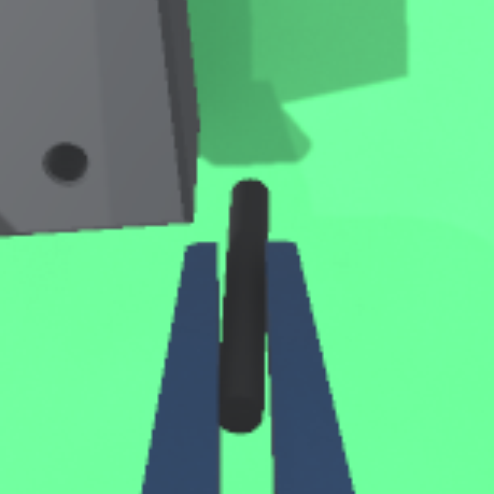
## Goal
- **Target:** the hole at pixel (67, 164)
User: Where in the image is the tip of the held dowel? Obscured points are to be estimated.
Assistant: (250, 195)
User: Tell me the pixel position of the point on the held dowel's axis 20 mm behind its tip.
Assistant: (244, 304)
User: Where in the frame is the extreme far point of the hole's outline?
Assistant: (66, 182)
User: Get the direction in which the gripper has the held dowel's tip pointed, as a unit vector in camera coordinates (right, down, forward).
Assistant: [0.01, -0.56, 0.83]
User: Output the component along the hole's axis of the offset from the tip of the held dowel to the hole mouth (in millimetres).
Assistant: 8
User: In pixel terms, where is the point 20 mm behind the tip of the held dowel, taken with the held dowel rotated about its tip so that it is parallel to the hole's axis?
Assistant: (251, 296)
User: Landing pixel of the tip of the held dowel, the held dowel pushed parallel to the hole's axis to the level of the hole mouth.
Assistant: (250, 160)
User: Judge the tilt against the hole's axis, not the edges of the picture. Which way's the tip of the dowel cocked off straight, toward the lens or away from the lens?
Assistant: Toward
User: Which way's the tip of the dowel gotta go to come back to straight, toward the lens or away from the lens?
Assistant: Away
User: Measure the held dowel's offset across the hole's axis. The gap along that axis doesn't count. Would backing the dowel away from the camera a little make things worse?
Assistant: No
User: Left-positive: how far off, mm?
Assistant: -19 mm
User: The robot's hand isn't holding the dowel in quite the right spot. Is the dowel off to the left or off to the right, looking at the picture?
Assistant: It's off to the right.
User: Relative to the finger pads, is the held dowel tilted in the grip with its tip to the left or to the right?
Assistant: right
